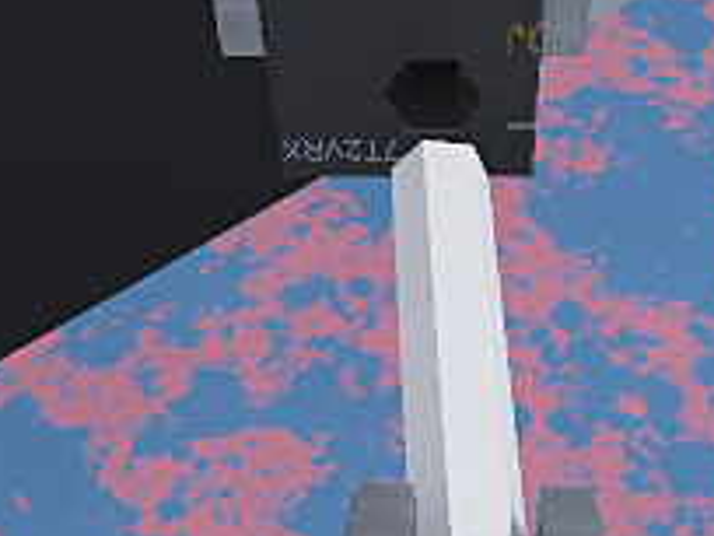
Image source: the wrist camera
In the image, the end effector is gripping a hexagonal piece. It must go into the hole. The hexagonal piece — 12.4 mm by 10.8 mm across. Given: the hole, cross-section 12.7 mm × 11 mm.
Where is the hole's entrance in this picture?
[432, 97]
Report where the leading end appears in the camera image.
[439, 172]
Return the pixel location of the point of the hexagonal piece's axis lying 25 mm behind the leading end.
[452, 331]
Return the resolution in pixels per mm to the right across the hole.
7.8
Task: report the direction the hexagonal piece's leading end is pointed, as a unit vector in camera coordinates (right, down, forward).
[-0.08, -0.85, 0.53]
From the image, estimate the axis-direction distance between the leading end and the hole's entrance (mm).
11
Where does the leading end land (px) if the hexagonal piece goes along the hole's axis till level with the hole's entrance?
[440, 117]
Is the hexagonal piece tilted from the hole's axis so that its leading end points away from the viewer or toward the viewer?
toward
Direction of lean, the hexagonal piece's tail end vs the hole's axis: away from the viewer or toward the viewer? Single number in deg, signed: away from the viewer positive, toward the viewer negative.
4
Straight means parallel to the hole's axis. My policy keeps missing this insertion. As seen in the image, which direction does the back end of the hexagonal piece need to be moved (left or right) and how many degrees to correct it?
Left, 4 degrees
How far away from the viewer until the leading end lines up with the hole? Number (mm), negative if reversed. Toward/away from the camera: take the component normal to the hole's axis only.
-3
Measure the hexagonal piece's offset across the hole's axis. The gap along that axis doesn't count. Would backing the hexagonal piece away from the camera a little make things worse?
Yes
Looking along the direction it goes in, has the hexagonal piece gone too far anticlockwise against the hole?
No
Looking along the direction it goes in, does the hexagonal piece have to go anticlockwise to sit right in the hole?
Yes
